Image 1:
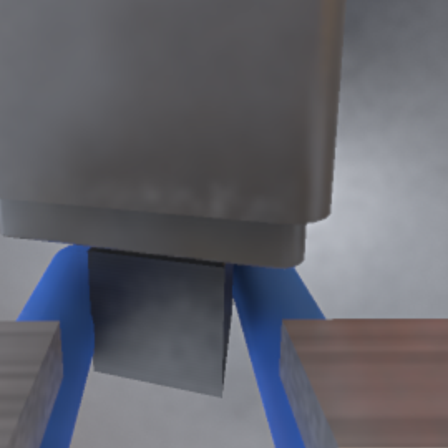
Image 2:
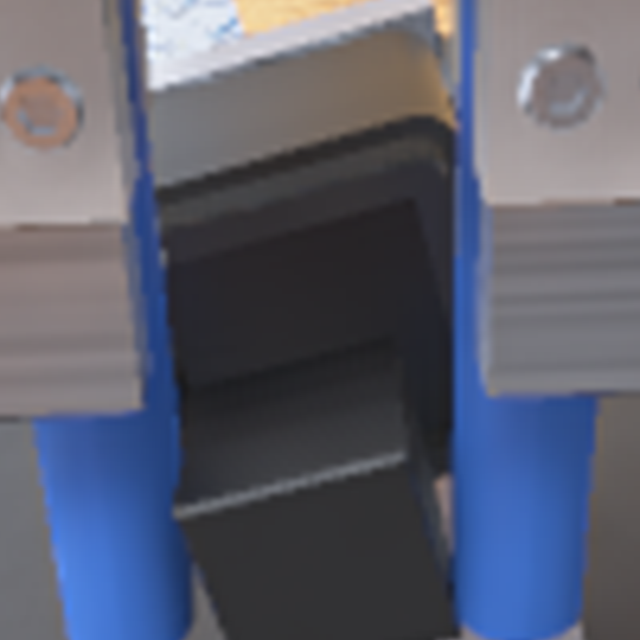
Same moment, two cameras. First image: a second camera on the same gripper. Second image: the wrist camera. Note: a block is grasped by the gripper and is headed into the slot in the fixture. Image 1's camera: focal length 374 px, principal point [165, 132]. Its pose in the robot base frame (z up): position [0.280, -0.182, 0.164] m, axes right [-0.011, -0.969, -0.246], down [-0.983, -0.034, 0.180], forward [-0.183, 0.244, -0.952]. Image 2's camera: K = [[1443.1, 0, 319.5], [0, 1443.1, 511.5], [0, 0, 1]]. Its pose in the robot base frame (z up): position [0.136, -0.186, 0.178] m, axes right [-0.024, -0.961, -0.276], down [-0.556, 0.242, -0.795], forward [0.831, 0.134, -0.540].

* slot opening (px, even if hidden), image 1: [169, 196]
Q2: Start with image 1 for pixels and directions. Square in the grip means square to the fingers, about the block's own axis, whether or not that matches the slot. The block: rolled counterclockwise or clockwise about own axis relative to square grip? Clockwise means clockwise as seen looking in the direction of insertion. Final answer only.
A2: counterclockwise
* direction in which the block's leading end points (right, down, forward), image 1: [-0.01, -0.98, -0.18]
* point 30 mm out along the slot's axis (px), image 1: [171, 373]
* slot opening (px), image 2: [313, 361]
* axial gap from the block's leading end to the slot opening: 7.2 mm
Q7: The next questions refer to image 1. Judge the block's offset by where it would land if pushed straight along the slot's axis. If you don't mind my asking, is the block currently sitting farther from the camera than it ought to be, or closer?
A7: farther
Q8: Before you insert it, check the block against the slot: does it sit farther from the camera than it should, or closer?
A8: Farther
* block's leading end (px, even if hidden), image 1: [169, 225]
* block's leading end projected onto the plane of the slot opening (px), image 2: [315, 410]
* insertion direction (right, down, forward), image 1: [-0.01, -0.98, -0.18]
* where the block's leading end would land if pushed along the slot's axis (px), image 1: [169, 183]
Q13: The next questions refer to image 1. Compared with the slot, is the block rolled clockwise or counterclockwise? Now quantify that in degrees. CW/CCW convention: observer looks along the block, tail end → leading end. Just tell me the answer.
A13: 0.0°
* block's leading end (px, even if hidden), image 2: [317, 448]
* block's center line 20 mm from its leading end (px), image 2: [321, 571]
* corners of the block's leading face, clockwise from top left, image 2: [192, 390], [387, 338], [435, 503], [252, 548]
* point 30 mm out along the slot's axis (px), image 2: [320, 535]
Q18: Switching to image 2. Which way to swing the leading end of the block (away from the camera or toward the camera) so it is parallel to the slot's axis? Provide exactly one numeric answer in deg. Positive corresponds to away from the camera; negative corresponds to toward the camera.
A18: 0.0
